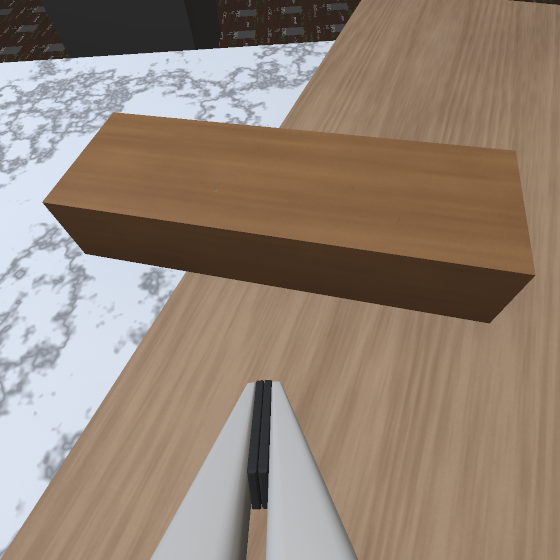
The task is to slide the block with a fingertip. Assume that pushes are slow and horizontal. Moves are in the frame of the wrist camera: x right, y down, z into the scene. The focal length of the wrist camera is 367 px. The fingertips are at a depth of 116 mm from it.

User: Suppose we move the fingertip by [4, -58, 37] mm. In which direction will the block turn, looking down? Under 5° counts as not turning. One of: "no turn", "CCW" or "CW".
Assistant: no turn

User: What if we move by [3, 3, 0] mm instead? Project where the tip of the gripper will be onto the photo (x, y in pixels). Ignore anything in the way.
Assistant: [274, 404]

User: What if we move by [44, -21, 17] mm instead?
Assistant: [388, 322]
